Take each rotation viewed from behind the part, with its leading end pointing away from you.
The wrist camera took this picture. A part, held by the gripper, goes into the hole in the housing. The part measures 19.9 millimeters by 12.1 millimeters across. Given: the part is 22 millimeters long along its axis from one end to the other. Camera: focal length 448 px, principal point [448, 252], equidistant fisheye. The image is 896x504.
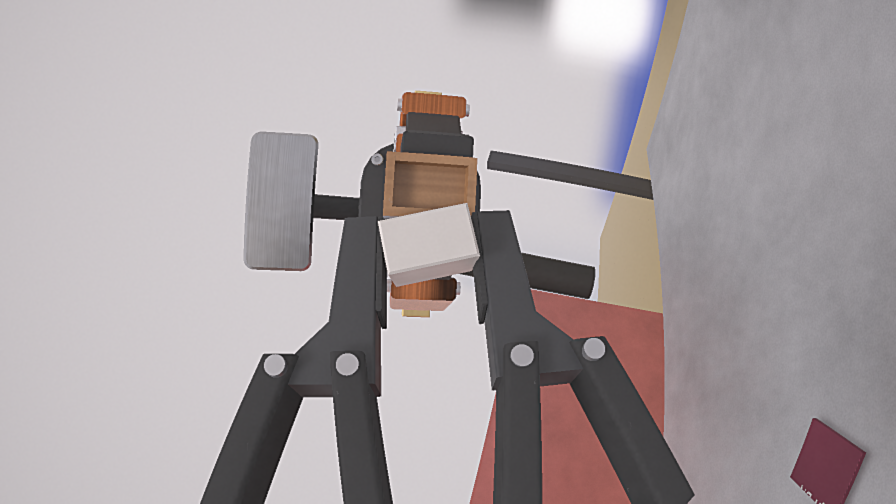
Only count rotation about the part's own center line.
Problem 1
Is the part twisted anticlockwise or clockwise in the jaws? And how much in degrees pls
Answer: anticlockwise, 9°
